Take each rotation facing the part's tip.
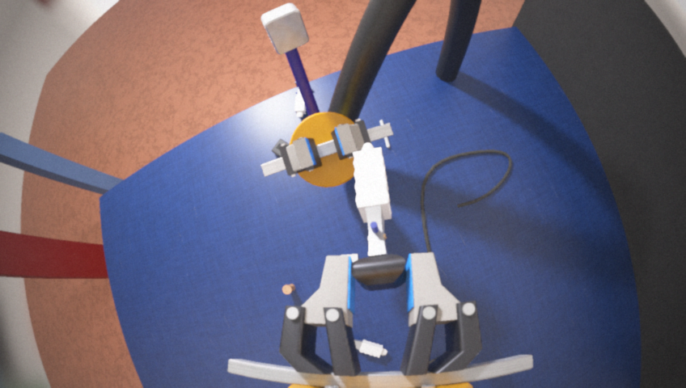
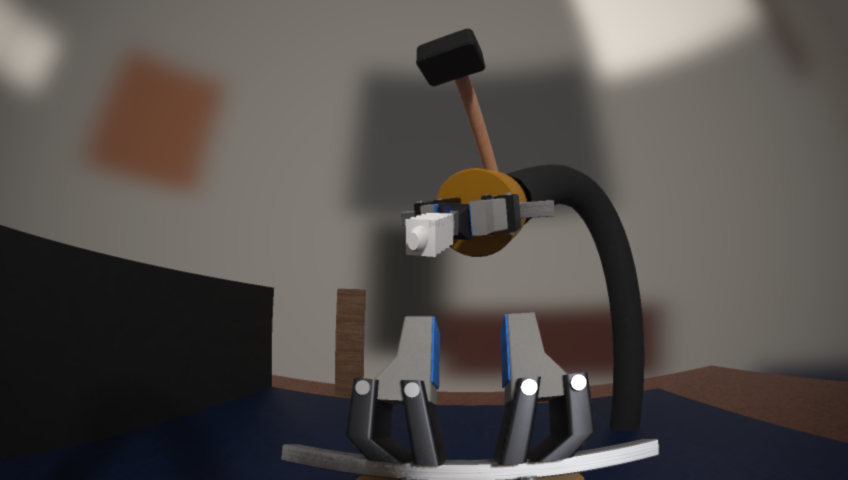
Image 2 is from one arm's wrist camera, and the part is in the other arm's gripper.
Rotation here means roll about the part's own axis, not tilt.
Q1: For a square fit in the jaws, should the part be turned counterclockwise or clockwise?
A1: Counterclockwise

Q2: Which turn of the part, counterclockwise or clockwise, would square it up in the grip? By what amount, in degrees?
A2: 6° counterclockwise
